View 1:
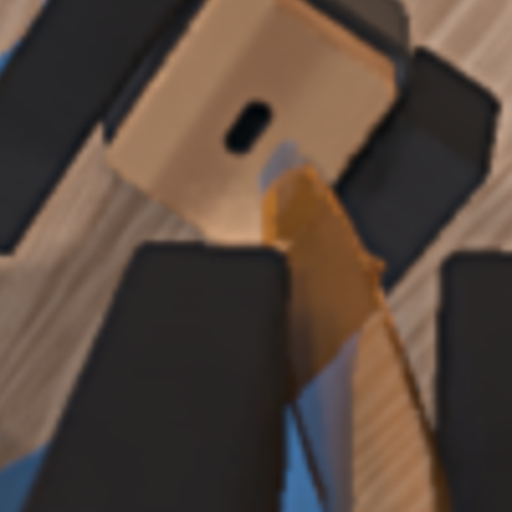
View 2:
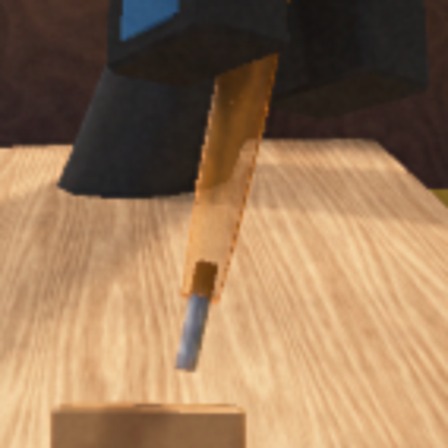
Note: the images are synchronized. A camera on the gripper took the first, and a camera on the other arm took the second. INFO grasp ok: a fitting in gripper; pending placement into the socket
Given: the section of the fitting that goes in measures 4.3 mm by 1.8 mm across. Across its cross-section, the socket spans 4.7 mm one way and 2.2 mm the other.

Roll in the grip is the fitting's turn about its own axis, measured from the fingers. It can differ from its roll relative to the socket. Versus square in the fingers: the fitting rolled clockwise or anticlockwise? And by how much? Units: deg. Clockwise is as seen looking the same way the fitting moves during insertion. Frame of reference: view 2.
Clockwise, 32°

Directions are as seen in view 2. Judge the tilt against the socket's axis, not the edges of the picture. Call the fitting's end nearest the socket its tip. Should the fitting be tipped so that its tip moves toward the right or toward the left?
Its tip should move toward the right.
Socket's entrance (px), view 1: (248, 128)
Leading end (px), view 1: (279, 164)
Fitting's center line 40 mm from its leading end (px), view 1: (371, 454)
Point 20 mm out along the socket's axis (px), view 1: (223, 209)
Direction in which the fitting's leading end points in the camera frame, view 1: [-0.16, -0.30, 0.94]
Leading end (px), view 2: (184, 370)
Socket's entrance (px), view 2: (148, 404)
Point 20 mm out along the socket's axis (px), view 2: (150, 176)
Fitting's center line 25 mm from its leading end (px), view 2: (241, 96)
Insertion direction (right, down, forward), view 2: [-0.01, 1.00, -0.03]
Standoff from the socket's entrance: 3 mm
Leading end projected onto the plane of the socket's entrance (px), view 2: (184, 405)
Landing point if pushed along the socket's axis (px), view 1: (281, 153)

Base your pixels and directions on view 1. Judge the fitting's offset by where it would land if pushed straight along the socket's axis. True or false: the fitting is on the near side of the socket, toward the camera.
False

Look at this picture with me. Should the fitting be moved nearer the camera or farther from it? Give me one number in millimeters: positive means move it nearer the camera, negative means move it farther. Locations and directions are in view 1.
+1 mm
